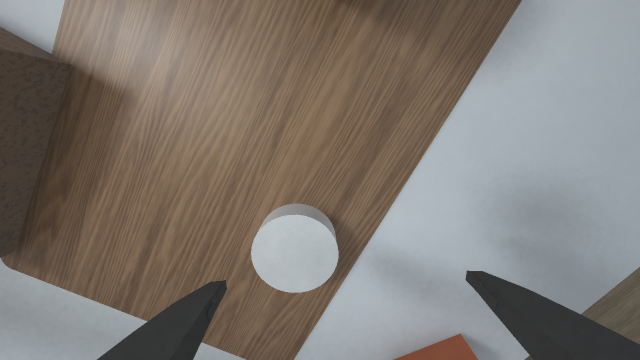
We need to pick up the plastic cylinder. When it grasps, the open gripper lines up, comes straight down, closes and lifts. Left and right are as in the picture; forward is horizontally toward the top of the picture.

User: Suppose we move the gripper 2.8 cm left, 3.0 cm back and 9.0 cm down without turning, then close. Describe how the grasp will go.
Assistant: It's held firmly, and lifts cleanly.
